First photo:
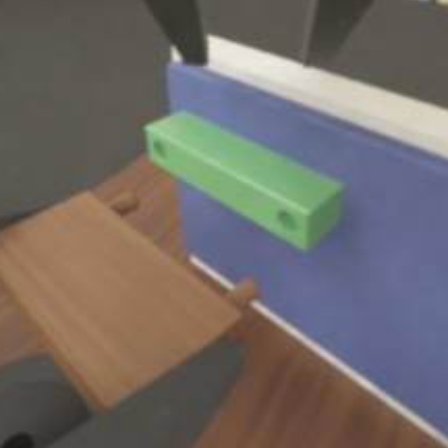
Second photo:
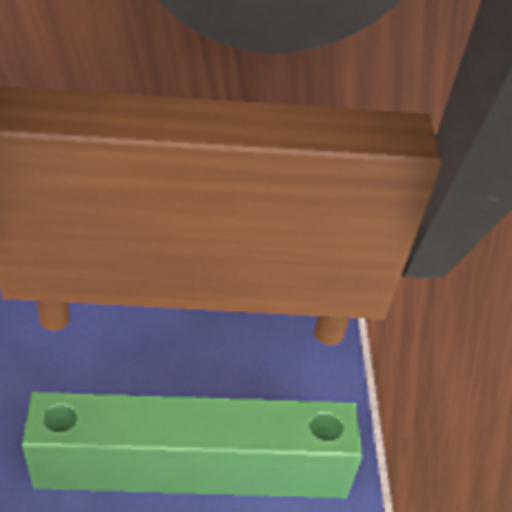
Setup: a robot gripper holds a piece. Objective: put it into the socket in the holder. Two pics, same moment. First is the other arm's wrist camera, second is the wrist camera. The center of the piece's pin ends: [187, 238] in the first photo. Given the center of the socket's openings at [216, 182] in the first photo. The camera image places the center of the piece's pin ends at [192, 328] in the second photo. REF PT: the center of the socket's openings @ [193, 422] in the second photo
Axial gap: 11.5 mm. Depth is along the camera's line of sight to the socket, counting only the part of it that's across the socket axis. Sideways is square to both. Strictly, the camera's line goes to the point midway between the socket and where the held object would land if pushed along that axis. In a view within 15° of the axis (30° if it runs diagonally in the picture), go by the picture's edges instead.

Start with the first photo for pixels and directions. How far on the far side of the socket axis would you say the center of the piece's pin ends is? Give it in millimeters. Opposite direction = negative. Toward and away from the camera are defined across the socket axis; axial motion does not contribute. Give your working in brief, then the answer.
The first photo: leading end at [187, 238], socket at [216, 182]
The second photo: leading end at [192, 328], socket at [193, 422]
Let g be the gap along the axis, d the offset away from the first photo's camera, and s the offset downward in the first photo
s ≈ 7.9 mm
In the first photo it looks 13.5 mm out along the axis: 0.83 g + 0.56 d - 0.02 s = 13.5
In the second photo it looks -0.9 mm across the axis (right is positive): 0.67 d - 0.74 s = -0.9
Solving: g = 11.5 mm, d = 7.4 mm
=> 7.4
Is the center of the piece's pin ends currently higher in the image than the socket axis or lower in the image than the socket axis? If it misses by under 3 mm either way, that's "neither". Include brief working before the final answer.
Leading end at [187, 238], socket at [216, 182]
Gap along the axis ≈ 11.5 mm
Pushed straight in, it lands at [219, 216]
Its miss has a component of 30.5 px down in the image
Scale that way ≈ 3.84 px/mm
Offset = 30.5 / 3.84 = 7.9 mm
=> Lower
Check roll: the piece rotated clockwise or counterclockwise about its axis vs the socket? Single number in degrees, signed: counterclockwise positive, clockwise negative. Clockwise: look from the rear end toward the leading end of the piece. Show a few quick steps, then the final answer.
Across its leading end, its midline runs from [129, 196] to [261, 293]
Matched to the socket, that would run from [129, 196] to [261, 293]
So it's rolled about 0°
=> 0
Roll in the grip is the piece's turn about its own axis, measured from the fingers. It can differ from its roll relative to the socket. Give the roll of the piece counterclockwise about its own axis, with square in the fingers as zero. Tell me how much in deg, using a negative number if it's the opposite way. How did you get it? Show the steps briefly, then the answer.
Across its leading end, its midline runs from [129, 196] to [261, 293]
Square in the fingers, that would run from [129, 196] to [261, 293]
So it's rolled about 0°
=> 0
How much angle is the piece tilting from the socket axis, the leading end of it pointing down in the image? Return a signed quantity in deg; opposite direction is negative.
1
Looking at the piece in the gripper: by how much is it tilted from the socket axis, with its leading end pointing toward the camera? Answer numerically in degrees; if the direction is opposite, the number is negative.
1
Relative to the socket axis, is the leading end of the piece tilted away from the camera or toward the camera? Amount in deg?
1° toward
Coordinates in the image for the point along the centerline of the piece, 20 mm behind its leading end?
[118, 282]
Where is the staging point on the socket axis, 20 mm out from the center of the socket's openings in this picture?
[153, 220]
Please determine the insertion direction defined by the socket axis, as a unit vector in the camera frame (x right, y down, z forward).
[0.66, -0.41, 0.63]
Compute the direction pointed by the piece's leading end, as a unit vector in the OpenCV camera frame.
[0.68, -0.39, 0.61]
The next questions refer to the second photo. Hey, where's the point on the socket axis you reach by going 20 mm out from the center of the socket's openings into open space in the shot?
[197, 343]
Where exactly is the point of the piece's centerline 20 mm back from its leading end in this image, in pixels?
[200, 234]
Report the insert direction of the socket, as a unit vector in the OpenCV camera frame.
[-0.03, 0.57, 0.82]
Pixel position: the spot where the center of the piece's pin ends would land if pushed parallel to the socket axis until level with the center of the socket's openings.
[190, 372]
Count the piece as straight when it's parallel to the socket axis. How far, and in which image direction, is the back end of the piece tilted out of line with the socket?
2° to the right
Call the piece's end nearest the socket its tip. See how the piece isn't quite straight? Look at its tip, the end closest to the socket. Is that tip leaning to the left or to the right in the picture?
Left
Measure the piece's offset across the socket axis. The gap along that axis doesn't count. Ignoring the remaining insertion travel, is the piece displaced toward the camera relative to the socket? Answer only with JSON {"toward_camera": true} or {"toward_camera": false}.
{"toward_camera": false}
